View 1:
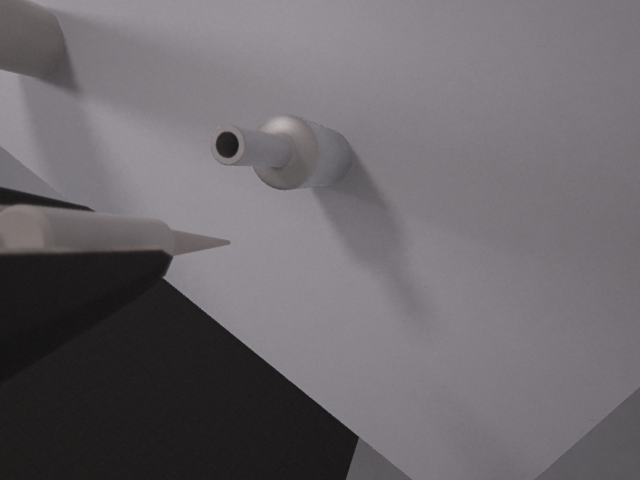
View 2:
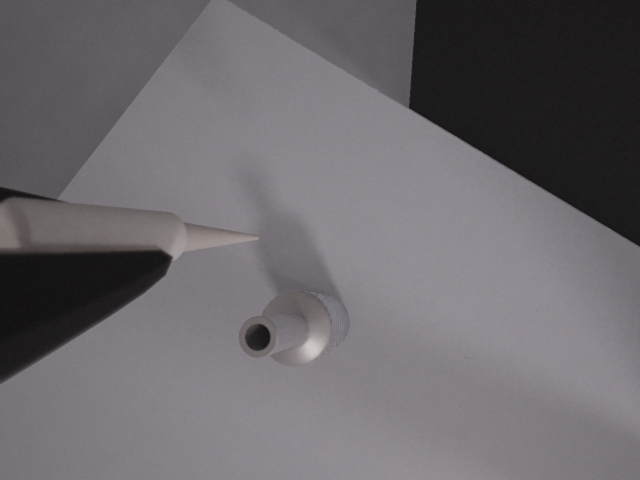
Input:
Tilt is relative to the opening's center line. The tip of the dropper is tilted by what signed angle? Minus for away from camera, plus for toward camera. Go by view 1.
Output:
-8°

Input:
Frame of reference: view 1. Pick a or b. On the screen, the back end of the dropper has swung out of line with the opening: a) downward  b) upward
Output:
b

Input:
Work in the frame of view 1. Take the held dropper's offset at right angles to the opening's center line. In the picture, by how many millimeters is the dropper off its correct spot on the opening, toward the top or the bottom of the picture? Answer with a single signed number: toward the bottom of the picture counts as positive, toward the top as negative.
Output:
+37.7 mm
